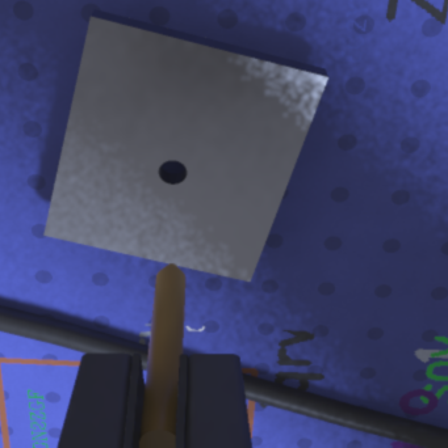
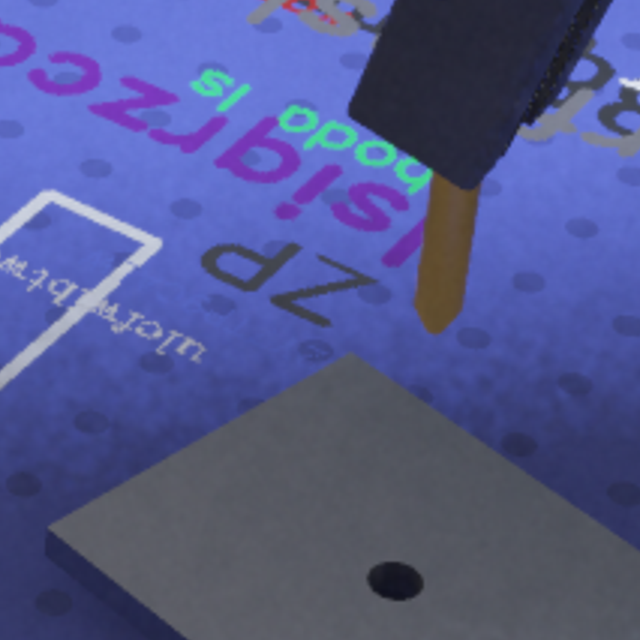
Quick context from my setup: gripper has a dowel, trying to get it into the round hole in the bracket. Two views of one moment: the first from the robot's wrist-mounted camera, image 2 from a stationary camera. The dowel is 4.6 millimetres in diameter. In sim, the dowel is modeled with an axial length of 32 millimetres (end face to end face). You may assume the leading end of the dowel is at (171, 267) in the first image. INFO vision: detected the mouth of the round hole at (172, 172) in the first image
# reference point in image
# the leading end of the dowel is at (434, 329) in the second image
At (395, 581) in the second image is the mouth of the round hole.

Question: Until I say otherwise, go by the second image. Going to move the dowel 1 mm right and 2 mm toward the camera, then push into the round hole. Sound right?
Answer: No. Tilt the dowel's back end 3° right and 2° toward the camera, pivoting on its tip. Then make that move, and guide it straight in.
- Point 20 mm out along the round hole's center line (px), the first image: (165, 236)
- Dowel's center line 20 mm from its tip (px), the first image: (164, 363)
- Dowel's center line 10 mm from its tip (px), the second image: (447, 240)
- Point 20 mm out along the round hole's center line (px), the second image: (426, 431)
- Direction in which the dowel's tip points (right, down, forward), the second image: [0.03, 0.71, 0.71]
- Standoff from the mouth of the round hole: 30 mm
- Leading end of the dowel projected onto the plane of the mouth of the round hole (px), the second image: (386, 563)
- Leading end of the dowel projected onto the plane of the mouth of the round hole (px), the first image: (181, 164)
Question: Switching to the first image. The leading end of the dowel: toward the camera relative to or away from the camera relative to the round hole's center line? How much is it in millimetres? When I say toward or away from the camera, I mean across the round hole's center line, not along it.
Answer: Toward, 2 mm
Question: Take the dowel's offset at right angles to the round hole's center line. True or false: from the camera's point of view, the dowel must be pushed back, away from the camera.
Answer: True
